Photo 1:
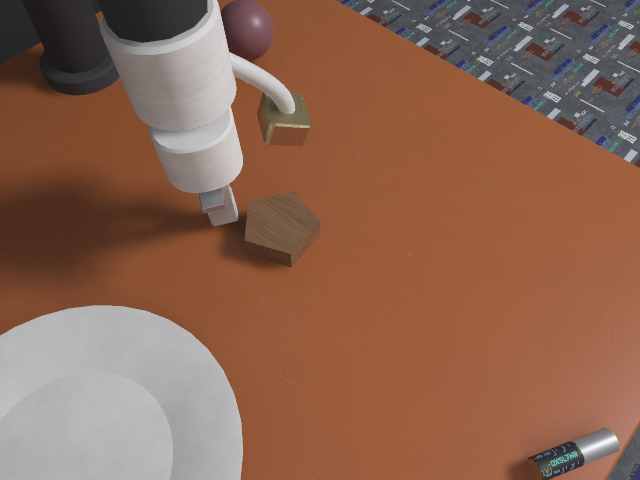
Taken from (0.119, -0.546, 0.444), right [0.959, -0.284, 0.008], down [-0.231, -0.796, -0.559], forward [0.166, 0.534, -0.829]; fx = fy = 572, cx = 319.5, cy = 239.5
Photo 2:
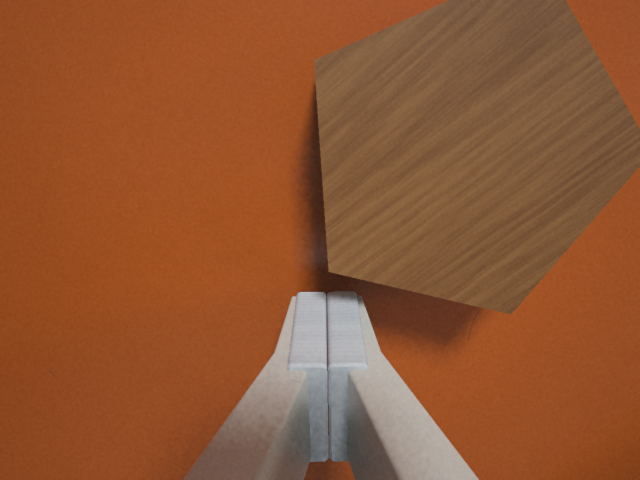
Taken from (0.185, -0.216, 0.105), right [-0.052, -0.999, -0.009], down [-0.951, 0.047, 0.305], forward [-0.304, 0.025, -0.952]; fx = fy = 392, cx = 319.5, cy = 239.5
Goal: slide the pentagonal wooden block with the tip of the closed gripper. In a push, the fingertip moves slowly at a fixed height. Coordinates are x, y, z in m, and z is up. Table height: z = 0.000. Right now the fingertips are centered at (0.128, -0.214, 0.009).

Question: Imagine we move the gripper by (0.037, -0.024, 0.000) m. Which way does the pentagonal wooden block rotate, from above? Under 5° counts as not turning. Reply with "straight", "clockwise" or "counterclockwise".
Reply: straight
